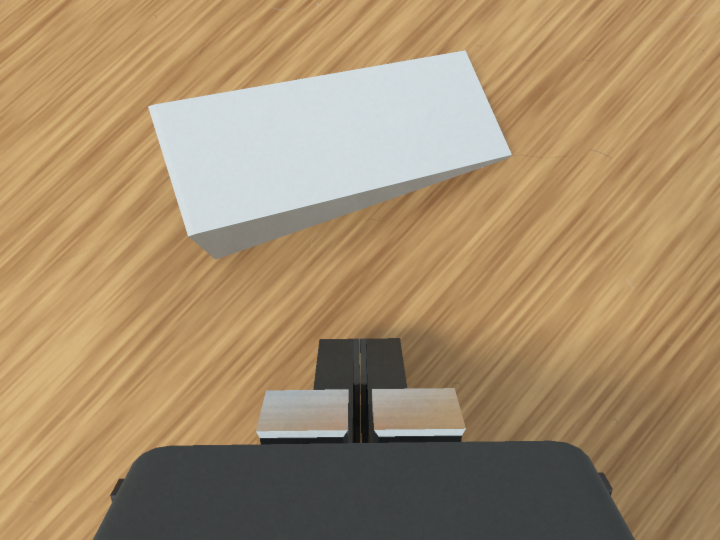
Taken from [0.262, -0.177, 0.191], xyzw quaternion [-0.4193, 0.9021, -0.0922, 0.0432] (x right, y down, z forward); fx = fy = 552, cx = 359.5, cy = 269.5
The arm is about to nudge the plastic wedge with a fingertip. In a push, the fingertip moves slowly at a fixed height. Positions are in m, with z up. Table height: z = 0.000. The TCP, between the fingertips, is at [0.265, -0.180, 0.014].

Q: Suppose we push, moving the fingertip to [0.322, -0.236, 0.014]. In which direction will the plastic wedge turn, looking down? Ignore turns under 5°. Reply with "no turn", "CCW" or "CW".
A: CCW

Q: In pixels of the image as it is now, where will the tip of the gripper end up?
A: [377, 134]

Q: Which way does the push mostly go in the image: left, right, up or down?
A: up

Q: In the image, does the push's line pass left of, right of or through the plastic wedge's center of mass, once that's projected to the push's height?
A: Right of it
